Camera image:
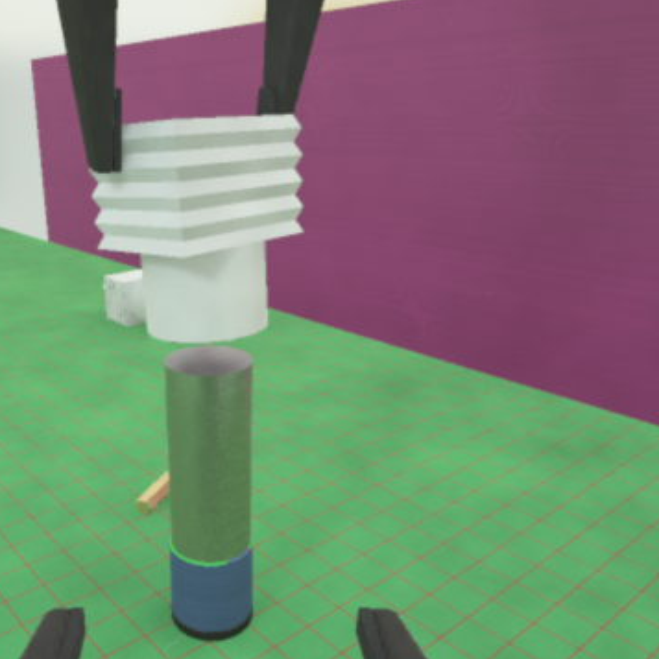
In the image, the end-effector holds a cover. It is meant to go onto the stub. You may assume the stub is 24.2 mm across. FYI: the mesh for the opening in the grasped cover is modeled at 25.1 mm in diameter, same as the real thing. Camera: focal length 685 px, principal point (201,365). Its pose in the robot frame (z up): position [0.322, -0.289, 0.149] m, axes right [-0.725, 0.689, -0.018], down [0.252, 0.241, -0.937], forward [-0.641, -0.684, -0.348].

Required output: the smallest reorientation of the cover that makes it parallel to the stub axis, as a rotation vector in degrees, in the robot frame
[-4, 0, 0]
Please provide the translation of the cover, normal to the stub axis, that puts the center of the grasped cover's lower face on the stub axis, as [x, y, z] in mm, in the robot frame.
[5.3, 5.6, 0.0]
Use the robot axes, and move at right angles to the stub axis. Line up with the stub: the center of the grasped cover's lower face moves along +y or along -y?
+y
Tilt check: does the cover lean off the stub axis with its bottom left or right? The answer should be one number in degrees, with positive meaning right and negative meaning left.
+3
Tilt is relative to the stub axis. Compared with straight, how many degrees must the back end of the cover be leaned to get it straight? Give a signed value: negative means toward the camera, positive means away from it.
-2°
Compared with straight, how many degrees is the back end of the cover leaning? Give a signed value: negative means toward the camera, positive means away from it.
+2°
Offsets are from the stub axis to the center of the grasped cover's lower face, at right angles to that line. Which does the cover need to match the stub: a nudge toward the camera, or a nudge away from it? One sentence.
It needs a nudge toward the camera.
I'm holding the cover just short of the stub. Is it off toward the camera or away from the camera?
It's off away from the camera.
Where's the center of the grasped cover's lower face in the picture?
(207,326)
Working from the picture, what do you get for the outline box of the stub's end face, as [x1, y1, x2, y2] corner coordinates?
[164, 345, 252, 375]
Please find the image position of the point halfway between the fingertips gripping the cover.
(192,165)
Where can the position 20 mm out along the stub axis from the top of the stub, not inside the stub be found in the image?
(207,288)
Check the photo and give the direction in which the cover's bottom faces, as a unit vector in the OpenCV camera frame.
[0.07, 0.95, 0.31]
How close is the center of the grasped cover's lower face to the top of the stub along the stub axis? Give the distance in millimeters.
7.2 mm
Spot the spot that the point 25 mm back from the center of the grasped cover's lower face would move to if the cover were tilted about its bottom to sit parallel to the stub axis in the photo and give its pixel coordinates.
(206,237)
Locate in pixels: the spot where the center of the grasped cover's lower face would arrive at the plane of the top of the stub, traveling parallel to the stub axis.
(207,350)
